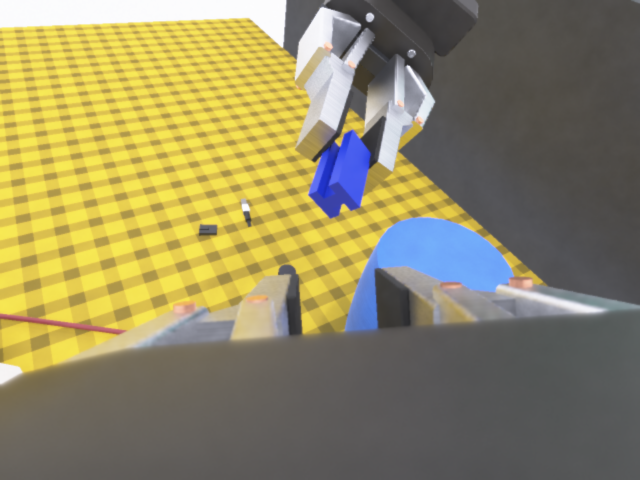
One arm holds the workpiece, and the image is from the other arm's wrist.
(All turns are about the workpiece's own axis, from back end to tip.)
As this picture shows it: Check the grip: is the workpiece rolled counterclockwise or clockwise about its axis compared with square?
clockwise
